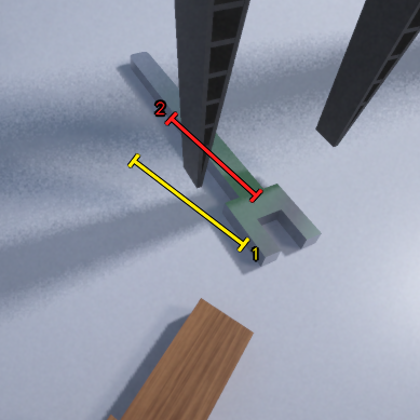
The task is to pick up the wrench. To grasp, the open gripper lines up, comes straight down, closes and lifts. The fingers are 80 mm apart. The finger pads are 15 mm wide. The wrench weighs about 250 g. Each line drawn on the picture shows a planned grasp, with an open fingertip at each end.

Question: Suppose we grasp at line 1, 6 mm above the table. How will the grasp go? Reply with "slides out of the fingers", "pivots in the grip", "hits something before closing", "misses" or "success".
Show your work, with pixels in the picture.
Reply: Open fingertips: (133, 160) and (243, 244)
Way in: a finger hits the wrench at (253, 241).
Answer: hits something before closing
